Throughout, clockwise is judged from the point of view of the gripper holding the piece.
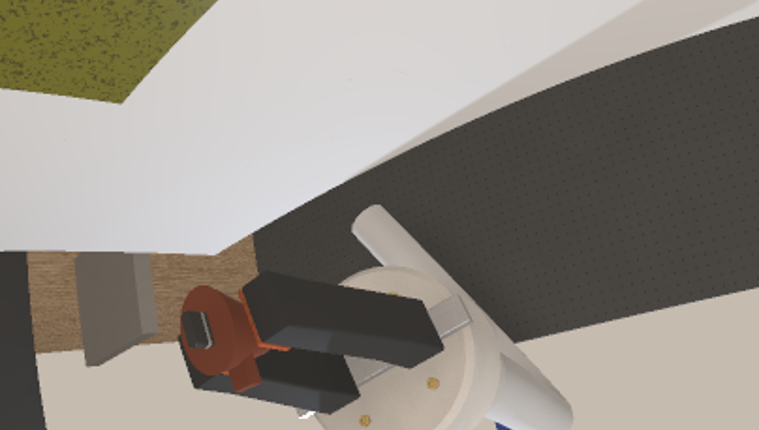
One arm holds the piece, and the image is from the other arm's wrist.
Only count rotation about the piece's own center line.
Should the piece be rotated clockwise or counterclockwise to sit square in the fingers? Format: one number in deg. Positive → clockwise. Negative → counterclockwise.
7
